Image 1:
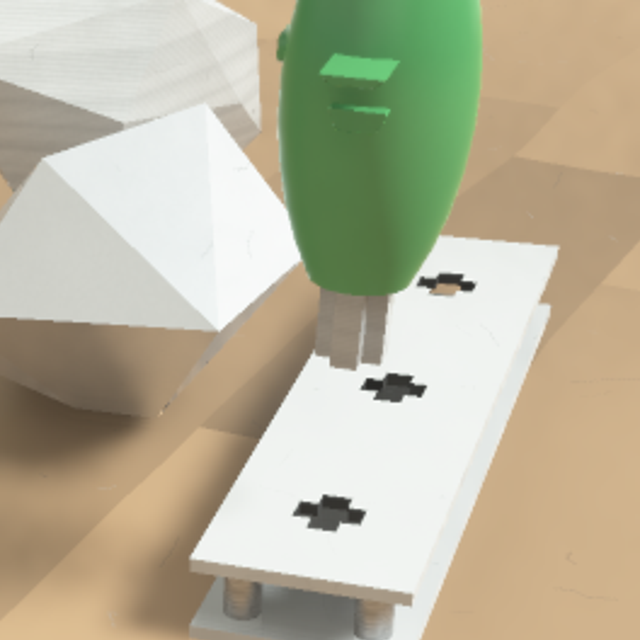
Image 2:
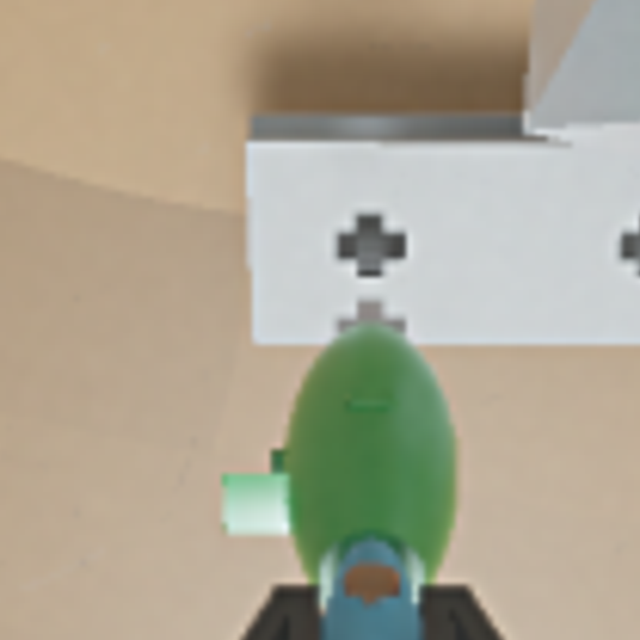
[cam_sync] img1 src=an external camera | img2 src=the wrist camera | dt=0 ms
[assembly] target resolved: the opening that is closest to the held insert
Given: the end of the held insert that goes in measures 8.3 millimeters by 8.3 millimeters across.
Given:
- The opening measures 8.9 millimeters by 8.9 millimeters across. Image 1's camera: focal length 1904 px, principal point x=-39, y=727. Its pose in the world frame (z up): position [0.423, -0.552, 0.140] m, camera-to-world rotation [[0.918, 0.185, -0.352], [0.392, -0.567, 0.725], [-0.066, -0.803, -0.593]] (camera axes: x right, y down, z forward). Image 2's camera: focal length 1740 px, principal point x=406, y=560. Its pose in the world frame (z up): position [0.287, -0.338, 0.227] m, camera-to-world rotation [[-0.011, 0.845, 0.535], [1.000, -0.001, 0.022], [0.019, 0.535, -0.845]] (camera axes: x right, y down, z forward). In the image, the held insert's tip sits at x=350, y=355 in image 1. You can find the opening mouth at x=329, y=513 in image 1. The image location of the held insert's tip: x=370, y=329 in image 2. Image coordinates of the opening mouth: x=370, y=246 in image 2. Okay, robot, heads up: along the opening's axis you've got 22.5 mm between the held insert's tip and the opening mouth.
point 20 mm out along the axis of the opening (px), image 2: x=370, y=309
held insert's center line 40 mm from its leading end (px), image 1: x=385, y=22

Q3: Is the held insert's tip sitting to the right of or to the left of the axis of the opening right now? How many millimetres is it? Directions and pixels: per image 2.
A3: 0 mm

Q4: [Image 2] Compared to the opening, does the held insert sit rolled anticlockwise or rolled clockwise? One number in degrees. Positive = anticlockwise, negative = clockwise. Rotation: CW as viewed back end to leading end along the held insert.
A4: 0.0
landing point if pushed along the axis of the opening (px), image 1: x=341, y=515
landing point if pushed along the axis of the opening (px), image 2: x=370, y=257

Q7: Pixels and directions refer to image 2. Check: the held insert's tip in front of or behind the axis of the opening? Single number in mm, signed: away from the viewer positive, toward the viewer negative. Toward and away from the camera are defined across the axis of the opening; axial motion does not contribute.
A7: 2

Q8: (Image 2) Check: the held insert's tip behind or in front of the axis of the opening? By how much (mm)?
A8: behind, 2 mm

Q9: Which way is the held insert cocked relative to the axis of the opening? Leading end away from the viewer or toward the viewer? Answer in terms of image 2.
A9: toward
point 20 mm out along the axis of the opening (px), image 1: x=337, y=372
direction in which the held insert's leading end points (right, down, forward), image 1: [0.03, 0.79, 0.61]
